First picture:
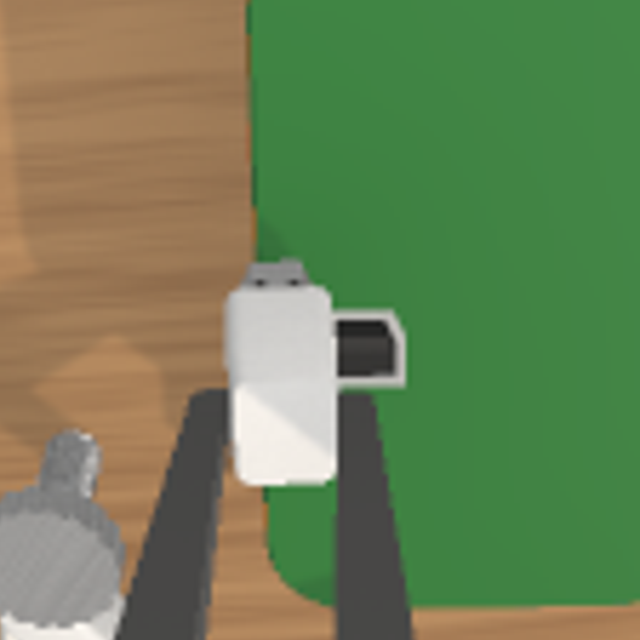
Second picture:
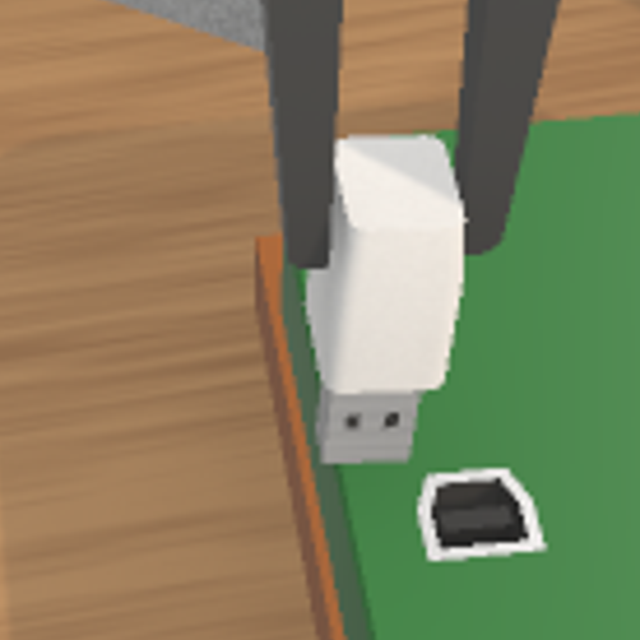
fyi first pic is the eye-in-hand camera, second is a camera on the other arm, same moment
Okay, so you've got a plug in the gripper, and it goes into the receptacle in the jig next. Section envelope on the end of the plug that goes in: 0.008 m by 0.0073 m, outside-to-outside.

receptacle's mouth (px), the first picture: (360, 348)
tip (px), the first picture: (276, 289)
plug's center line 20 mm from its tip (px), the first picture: (282, 378)
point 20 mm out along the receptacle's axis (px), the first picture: (361, 444)
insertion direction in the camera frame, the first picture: [0.00, -0.36, 0.93]
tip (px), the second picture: (359, 435)
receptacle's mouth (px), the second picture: (476, 513)
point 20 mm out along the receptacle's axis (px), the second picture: (494, 364)
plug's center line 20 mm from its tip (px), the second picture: (383, 277)
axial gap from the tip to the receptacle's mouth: 2 mm
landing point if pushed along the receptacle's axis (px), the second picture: (358, 449)
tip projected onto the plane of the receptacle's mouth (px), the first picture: (277, 281)

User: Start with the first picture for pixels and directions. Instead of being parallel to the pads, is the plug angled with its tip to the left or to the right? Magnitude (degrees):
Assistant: 4° left

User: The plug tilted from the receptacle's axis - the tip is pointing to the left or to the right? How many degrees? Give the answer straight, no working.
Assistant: 4° left

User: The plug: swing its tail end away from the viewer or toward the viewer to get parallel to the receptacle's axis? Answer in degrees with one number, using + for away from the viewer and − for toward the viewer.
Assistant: 2

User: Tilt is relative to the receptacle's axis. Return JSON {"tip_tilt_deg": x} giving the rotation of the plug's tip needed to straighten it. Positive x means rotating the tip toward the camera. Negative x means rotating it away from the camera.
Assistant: {"tip_tilt_deg": 2}

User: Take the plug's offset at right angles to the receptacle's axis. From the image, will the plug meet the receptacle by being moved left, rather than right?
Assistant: No

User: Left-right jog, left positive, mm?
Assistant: -10 mm

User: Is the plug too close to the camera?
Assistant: Yes.

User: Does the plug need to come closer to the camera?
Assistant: No.
